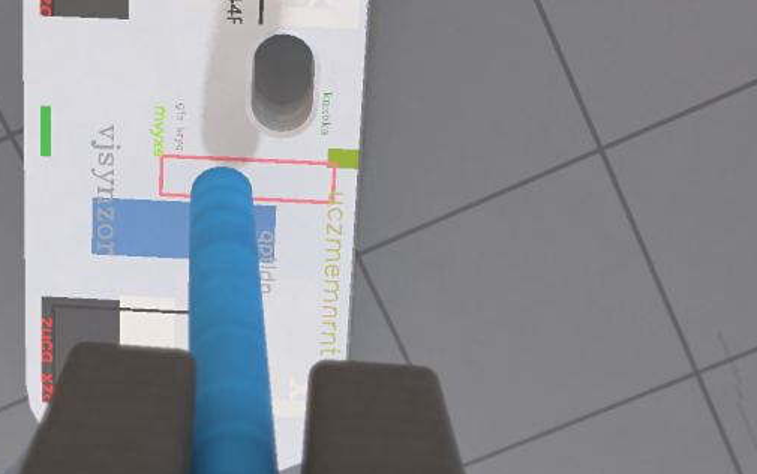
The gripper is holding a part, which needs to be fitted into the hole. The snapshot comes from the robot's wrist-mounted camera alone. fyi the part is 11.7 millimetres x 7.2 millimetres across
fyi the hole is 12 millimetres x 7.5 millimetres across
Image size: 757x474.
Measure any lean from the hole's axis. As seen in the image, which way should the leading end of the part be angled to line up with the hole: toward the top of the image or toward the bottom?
bottom

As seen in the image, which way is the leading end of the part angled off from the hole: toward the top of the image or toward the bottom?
top

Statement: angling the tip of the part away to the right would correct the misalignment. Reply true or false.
true

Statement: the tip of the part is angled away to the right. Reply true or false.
false

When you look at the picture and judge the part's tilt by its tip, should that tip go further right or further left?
The tip should go further right.

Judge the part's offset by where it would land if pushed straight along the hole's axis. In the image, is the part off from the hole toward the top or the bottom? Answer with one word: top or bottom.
bottom

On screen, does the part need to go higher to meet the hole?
Yes

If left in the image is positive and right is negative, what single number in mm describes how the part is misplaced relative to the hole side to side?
+7 mm
